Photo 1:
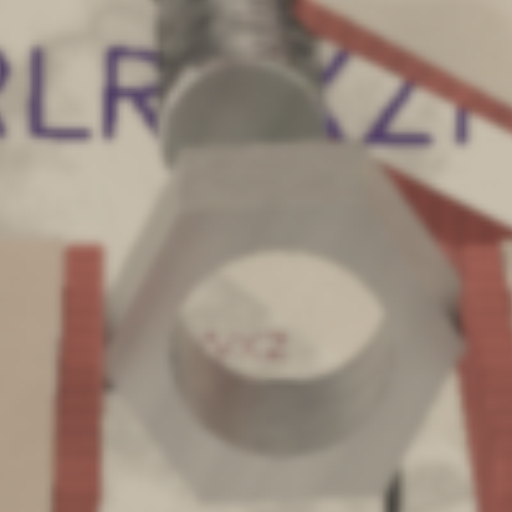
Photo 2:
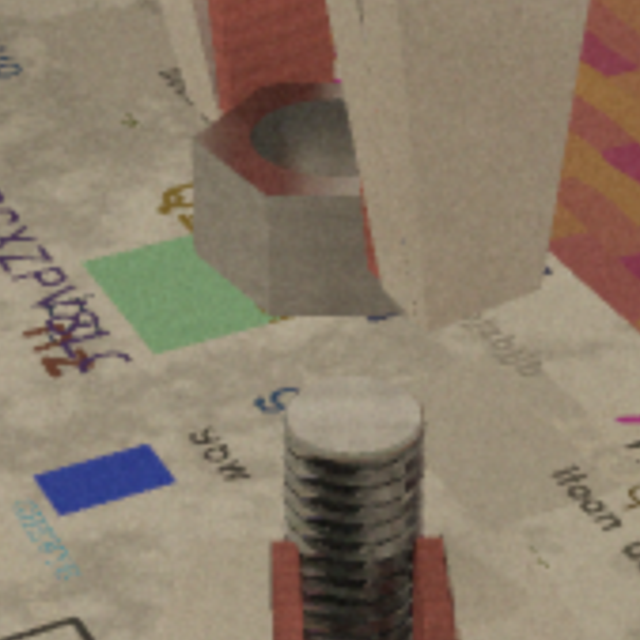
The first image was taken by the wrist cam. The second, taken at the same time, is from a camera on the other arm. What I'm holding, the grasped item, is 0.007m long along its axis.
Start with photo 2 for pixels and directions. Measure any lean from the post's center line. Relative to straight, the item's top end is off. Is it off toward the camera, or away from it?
away
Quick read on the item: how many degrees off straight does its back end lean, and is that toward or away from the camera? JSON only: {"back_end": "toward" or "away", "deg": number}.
{"back_end": "away", "deg": 3}
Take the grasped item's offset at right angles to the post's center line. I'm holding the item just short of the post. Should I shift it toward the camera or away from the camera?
I should shift it away from the camera.
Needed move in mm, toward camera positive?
-2 mm
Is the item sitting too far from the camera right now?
No
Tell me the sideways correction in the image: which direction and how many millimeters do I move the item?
Right, 1 mm
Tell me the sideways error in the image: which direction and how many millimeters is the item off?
Left, 1 mm
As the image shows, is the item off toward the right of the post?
No
